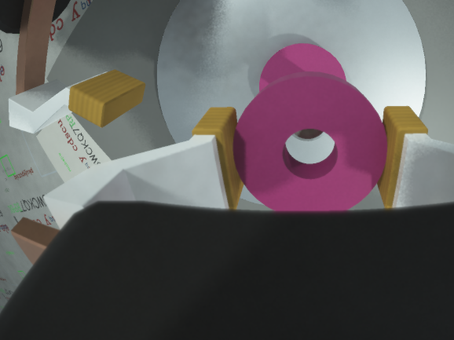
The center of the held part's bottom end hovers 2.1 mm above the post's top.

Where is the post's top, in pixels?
(308, 120)
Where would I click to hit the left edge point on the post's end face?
(288, 123)
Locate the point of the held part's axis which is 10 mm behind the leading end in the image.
(310, 154)
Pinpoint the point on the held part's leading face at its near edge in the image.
(299, 72)
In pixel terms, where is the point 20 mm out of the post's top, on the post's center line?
(311, 145)
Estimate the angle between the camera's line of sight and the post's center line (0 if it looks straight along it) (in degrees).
17.2°
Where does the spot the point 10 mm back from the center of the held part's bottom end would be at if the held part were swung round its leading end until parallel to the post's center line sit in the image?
(311, 154)
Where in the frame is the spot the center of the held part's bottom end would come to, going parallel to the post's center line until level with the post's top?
(309, 138)
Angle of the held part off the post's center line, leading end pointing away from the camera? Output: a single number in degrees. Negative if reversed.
+0.5
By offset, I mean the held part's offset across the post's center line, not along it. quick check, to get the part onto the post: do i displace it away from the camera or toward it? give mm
toward the camera, 6 mm
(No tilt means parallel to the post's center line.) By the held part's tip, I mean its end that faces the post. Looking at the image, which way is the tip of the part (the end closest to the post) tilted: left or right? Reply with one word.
right
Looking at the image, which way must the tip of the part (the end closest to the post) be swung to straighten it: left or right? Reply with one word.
left
